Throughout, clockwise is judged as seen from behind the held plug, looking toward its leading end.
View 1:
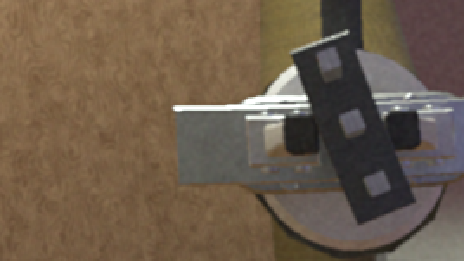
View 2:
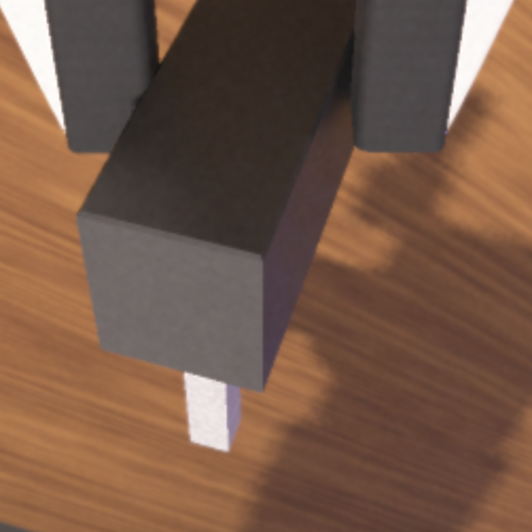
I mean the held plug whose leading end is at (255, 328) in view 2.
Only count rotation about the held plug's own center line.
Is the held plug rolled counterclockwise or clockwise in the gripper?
clockwise
